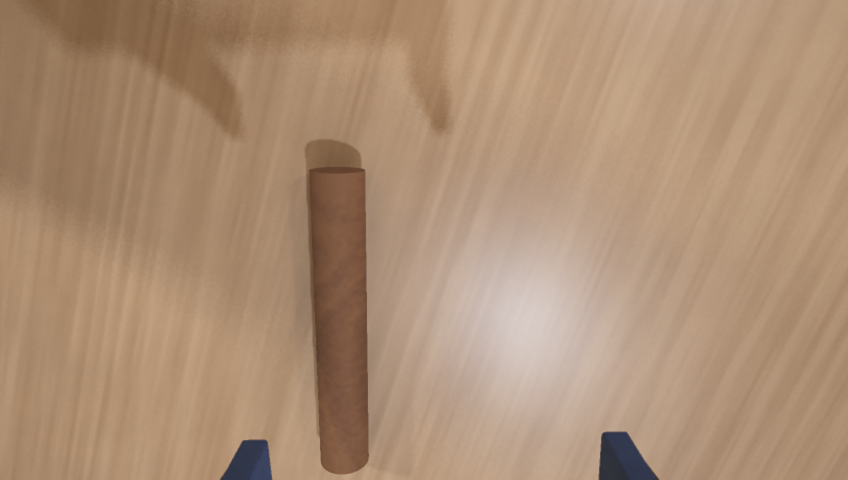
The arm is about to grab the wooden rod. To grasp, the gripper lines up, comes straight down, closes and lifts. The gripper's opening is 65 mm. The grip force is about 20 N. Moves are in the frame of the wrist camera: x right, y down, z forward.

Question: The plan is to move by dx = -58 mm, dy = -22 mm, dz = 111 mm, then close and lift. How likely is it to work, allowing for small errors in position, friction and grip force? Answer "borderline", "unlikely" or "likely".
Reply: borderline

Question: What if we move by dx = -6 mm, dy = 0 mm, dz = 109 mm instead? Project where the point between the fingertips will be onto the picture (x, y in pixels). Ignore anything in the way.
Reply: (414, 351)

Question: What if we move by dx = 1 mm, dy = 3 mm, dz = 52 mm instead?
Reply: (433, 400)

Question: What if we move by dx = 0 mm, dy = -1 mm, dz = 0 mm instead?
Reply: (434, 461)

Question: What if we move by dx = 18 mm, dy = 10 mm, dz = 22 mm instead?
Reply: (507, 471)

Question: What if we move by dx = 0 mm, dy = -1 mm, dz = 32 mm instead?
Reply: (432, 410)

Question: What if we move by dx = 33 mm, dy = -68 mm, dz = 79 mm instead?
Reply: (523, 177)

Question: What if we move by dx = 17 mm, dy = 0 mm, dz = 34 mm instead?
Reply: (497, 412)
